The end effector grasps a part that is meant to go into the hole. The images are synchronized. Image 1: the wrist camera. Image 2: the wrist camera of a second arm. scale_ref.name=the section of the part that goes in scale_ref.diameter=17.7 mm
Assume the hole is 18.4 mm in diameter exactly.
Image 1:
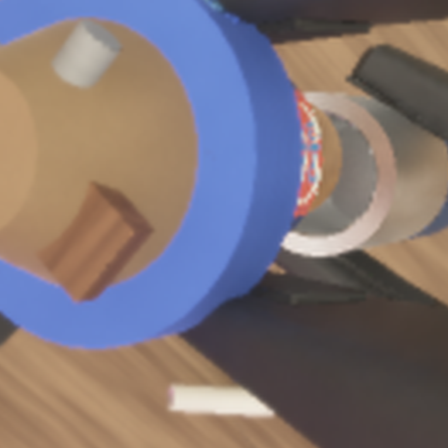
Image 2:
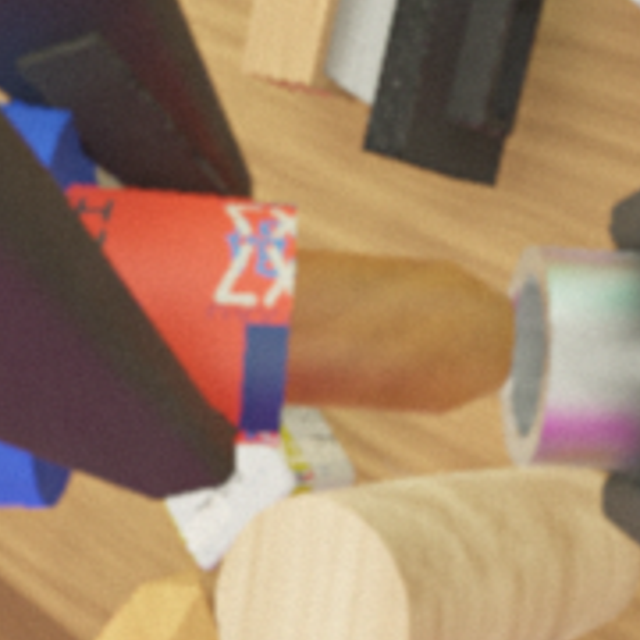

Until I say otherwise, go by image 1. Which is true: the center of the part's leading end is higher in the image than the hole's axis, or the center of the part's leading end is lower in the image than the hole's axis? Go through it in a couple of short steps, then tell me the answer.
Leading end at (302, 157), hole at (314, 174)
Gap along the axis ≈ 1.7 mm
Pushed straight in, it lands at (307, 157)
Its miss has a component of 16.7 px toward the top of the picture
Scale that way ≈ 6.6 px/mm
Offset = 16.7 / 6.6 = 2.5 mm
=> Higher
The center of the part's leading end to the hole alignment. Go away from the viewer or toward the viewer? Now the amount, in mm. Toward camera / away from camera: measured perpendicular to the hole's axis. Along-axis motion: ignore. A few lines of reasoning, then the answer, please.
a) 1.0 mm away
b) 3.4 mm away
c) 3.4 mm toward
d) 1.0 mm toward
Image 1: leading end at (302, 157), hole at (314, 174)
Image 2: leading end at (505, 342), hole at (523, 356)
Let g be the gap along the axis, d the offset away from image 1's camera, and s the offset downward in image 1
s ≈ -2.5 mm
In image 1 it looks 1.5 mm out along the axis: 0.39 g + 0.92 d + 0.02 s = 1.5
In image 2 it looks 2.2 mm out along the axis: 0.97 g + 0.18 d - 0.14 s = 2.2
Solving: g = 1.7 mm, d = 1.0 mm
=> d
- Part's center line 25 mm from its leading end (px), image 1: (224, 156)
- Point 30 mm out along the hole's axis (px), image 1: (220, 179)
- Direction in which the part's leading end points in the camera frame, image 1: [0.62, 0.02, 0.78]
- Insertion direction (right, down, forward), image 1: [0.62, 0.00, 0.78]
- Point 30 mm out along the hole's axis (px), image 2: (252, 341)
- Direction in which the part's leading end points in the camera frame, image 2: [0.98, 0.07, 0.17]
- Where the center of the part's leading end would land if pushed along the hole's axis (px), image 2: (519, 343)
